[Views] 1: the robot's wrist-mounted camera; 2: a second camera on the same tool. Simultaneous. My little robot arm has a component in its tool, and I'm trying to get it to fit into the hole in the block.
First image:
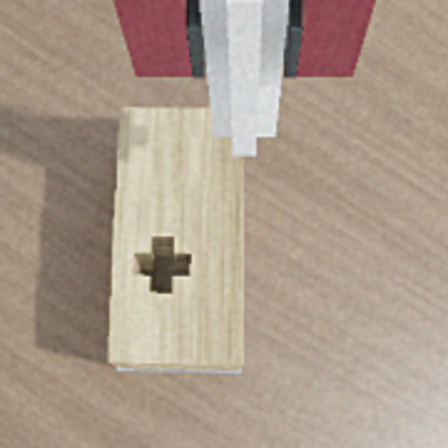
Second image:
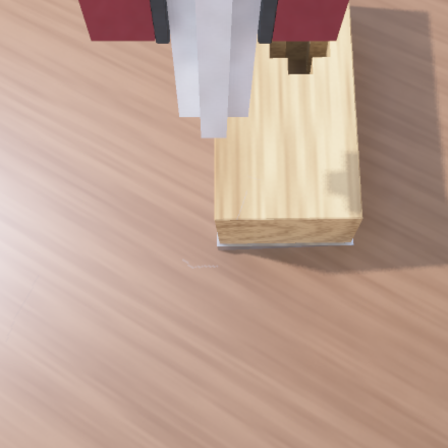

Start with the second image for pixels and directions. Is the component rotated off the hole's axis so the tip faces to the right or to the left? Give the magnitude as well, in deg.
left, 3°

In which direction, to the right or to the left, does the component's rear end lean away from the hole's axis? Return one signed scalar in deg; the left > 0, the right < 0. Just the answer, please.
-3

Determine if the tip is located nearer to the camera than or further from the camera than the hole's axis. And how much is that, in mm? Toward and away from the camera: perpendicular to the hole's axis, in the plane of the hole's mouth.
nearer, 29.4 mm

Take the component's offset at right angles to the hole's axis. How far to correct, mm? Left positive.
-20.8 mm
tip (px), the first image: [244, 126]
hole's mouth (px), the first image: [161, 264]
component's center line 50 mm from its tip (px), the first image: [244, 28]
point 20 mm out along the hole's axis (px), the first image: [157, 248]
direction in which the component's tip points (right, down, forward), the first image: [0.00, 0.34, 0.94]
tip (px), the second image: [213, 105]
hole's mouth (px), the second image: [299, 46]
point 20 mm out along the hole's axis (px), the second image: [303, 12]
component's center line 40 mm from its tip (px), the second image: [213, 24]
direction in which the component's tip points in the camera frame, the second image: [0.00, 0.34, 0.94]
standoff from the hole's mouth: 32.3 mm
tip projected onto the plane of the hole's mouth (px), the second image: [220, 149]
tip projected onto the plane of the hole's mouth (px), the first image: [238, 167]
